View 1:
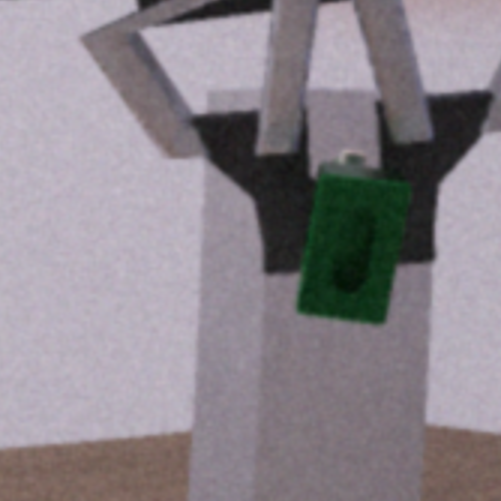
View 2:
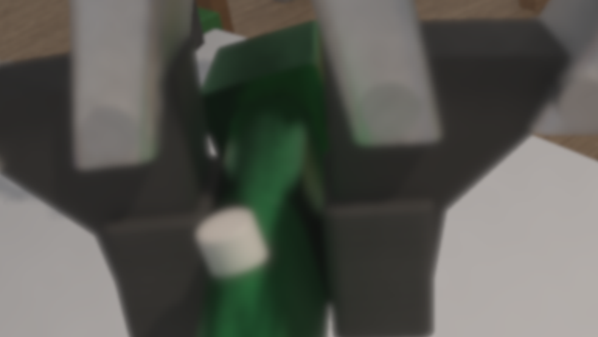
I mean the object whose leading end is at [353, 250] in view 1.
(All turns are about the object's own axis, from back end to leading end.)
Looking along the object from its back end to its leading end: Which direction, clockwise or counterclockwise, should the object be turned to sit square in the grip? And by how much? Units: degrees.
Clockwise, 12.3 degrees
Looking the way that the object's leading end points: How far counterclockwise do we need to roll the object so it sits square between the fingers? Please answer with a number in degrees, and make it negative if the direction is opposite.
-12.3
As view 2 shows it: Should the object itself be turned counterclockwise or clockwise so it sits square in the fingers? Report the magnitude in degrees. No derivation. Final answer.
Clockwise, 12.3 degrees
